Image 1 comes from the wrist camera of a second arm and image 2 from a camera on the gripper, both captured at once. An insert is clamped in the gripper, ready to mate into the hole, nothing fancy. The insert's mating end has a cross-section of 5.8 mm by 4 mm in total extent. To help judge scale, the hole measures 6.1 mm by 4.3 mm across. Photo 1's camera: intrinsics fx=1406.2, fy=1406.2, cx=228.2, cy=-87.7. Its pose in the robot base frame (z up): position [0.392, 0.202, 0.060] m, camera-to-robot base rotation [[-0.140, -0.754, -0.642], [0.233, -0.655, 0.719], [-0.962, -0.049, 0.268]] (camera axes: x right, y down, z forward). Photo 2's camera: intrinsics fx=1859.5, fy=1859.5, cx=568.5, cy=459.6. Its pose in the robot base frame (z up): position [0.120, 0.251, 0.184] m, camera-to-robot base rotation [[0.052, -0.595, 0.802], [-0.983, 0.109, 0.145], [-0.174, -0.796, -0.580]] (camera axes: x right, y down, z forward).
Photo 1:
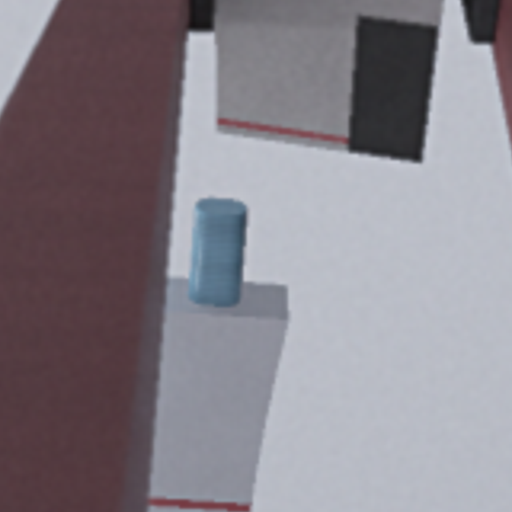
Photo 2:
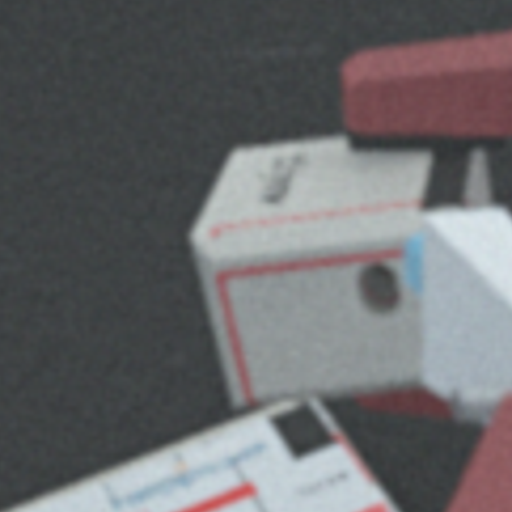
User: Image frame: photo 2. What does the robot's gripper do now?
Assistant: Tilt the insert's tail end 23 deg left and 9 deg to the far side, pivoting on its tip. Twist it 11 deg counterclockwise, as seen from its tail end. Shift the insert 3.5 mm left and 9.8 mm to the far side. Then push it straight in.
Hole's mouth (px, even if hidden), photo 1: (308, 85)
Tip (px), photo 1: (221, 205)
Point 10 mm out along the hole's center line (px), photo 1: (305, 151)
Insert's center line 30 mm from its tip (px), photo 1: (202, 452)
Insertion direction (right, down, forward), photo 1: [0.00, -0.78, -0.62]
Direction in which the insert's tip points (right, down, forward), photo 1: [0.07, -0.97, -0.24]
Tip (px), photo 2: (422, 260)
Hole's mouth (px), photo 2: (379, 289)
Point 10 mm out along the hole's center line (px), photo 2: (369, 330)
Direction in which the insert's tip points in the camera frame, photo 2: [-0.41, -0.40, 0.82]
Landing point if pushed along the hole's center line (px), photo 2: (432, 211)
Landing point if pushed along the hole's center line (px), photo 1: (220, 123)
